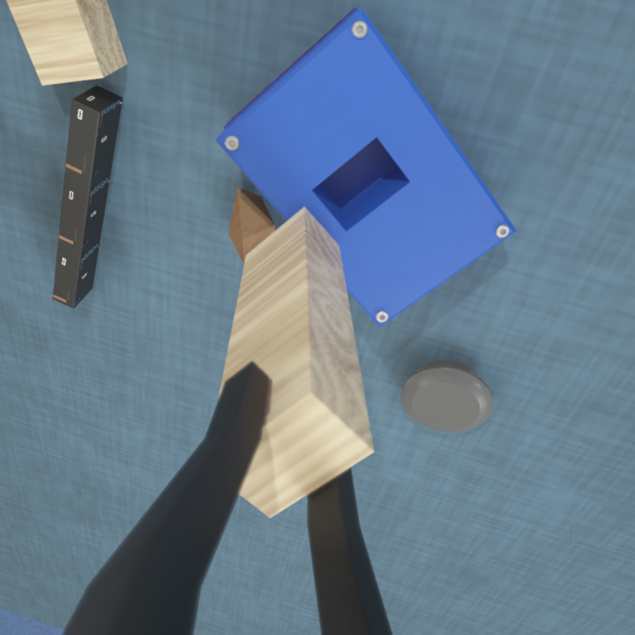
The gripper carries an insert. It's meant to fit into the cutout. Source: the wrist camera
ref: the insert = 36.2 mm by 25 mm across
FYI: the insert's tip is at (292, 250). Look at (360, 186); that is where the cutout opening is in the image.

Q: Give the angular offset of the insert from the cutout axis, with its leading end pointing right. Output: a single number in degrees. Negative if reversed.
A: -0.8
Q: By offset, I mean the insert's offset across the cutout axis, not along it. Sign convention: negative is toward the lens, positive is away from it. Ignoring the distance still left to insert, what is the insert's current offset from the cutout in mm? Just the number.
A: 27
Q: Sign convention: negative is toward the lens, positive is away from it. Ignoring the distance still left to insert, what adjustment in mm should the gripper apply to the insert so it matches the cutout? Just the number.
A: -27
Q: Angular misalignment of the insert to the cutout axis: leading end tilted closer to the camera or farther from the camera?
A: closer
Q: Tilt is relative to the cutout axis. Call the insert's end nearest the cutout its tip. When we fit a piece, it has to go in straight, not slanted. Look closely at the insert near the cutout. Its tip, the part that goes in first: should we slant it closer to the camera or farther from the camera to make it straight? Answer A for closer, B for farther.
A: B
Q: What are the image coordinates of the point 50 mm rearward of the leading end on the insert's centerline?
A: (291, 299)
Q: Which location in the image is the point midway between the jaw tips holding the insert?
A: (289, 419)
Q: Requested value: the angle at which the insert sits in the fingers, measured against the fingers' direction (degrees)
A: 2.7 degrees
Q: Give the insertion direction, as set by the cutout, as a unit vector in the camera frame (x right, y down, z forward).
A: [0.00, -0.45, 0.89]
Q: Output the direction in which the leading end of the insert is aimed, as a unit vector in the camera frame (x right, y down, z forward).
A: [-0.02, -0.48, 0.87]
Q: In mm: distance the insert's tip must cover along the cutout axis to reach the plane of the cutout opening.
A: Hard to tell when looking along the axis: probably 0 to 19 mm. A look from the side would help.
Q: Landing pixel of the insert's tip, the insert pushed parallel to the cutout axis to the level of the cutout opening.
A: (292, 249)
